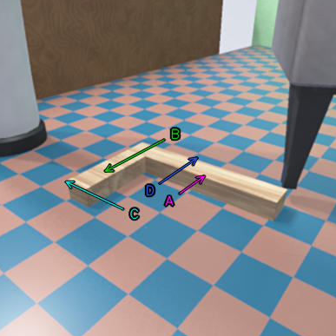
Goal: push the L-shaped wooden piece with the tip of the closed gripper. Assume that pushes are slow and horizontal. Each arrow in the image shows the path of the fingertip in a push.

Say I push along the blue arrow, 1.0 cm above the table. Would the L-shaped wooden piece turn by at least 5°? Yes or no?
No
